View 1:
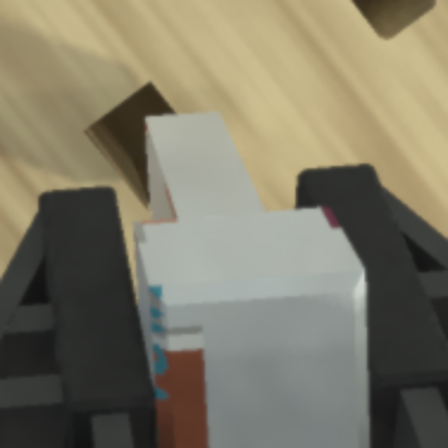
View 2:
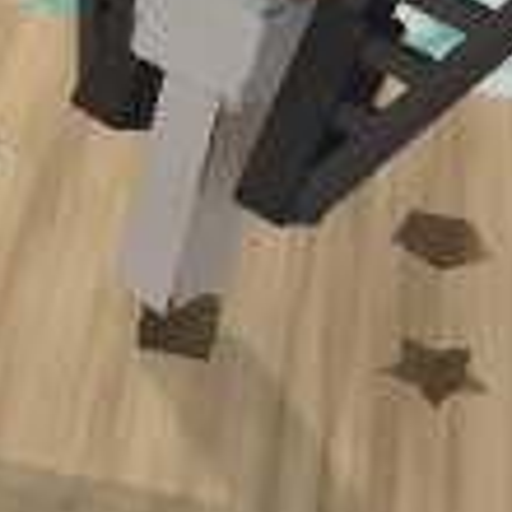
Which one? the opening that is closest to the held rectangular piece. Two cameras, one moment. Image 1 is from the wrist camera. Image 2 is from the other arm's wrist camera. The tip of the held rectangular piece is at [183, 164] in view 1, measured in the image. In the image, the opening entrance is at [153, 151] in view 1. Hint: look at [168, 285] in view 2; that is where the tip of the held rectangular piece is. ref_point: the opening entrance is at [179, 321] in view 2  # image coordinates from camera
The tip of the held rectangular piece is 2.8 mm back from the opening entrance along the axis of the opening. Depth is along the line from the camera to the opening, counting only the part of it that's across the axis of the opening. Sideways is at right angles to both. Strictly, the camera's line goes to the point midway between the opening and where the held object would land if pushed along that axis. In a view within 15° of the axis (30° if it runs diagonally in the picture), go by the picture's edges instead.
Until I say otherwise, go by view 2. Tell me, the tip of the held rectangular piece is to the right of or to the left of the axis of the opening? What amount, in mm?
1.7 mm left
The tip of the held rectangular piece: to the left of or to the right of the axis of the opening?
left
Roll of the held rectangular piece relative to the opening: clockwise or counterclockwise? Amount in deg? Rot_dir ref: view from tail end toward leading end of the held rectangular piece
33.2 degrees clockwise
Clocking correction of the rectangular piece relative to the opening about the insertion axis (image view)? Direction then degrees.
CCW 33.2 deg
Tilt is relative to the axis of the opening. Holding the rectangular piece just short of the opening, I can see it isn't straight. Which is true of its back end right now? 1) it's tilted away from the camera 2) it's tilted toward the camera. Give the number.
1
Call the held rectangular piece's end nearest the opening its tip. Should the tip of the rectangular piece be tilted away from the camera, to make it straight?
Yes
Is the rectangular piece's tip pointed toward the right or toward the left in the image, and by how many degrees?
Toward the left, 2.9°
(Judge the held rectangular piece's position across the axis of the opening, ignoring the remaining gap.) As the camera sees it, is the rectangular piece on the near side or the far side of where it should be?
the far side
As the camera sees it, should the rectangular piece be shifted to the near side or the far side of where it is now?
the near side
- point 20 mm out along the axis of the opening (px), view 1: [187, 229]
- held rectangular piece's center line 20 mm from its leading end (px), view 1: [219, 260]
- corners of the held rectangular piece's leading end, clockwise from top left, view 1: [149, 119], [212, 114], [217, 208], [155, 212]
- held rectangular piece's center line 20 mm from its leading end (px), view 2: [211, 119]
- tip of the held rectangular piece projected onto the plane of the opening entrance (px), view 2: [164, 307]
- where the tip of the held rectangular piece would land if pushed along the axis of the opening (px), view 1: [179, 154]
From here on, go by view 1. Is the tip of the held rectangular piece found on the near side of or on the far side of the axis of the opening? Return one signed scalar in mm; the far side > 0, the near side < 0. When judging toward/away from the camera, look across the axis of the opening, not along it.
1.3
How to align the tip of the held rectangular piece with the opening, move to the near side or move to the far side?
near side
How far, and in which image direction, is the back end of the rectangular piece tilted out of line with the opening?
2.4° to the left
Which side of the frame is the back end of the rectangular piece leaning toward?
Left
